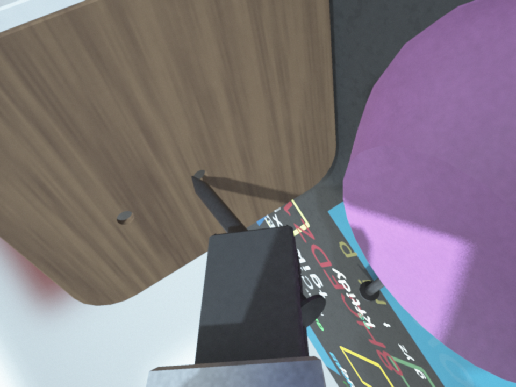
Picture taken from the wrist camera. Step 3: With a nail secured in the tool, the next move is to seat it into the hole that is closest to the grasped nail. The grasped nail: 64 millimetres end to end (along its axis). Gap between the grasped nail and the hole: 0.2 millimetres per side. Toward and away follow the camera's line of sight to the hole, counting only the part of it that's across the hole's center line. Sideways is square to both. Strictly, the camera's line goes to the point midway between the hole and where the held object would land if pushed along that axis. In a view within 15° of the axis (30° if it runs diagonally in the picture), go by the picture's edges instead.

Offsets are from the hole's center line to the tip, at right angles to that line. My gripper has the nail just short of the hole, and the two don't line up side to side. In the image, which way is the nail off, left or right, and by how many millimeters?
Left, 2 mm
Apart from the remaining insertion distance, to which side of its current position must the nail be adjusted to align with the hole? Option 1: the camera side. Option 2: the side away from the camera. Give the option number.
2
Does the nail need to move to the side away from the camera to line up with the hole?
Yes
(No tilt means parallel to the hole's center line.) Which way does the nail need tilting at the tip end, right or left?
Right
